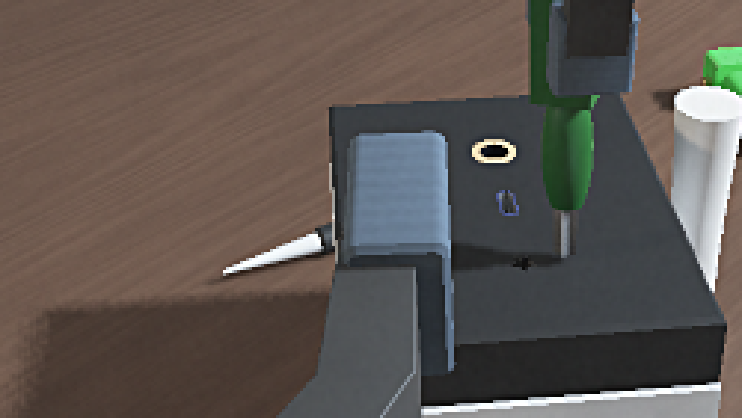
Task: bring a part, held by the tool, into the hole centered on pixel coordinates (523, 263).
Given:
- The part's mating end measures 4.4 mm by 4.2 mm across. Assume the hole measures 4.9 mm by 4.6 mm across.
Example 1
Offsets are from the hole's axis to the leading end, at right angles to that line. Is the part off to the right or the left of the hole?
It's off to the right.
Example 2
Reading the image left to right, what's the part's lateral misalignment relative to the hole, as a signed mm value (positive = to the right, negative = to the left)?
+8 mm
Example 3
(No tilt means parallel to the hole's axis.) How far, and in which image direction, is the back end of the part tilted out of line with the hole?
2° to the left
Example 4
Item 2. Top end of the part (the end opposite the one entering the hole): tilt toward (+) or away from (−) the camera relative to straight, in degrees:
-5°
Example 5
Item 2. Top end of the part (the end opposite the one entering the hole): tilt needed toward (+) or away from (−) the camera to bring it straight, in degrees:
5°
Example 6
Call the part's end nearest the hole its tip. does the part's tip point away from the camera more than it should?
no
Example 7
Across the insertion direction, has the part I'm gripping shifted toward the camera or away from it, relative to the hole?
It has shifted away from the camera.
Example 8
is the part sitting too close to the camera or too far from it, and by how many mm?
too far from the camera, 2 mm
